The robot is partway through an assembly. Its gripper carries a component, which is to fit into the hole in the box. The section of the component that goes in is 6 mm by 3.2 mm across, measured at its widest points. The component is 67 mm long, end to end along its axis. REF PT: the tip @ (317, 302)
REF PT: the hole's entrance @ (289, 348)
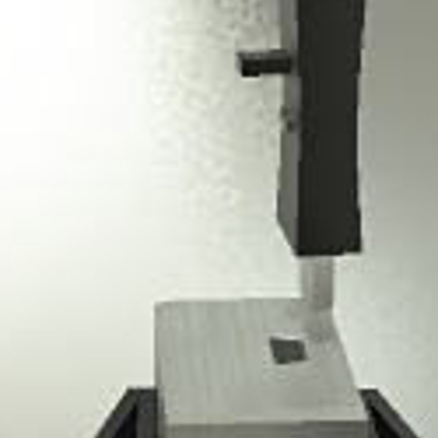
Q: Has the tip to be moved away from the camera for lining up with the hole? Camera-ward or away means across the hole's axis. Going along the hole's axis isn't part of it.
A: No

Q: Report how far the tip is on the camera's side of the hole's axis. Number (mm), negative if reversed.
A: -7.8

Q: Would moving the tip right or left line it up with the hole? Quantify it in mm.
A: 3.2 mm left

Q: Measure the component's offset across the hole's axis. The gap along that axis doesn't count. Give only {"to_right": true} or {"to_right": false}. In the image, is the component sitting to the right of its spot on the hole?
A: {"to_right": true}

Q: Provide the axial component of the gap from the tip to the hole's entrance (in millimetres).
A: 2.4

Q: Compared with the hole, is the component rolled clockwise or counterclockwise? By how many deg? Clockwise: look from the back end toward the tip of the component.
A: Can't tell exactly from this view: somewhere between 3° clockwise and 30° counterclockwise. I'd look again from closer, or from another side.

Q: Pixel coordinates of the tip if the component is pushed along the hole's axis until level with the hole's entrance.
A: (316, 320)

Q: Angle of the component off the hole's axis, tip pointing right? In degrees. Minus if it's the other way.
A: 1

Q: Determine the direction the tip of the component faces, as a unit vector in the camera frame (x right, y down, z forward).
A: [0.03, 0.96, 0.28]

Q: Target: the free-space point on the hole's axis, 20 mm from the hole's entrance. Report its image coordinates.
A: (292, 191)

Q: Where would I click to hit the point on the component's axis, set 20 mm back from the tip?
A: (318, 148)

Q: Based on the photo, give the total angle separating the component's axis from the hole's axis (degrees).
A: 1
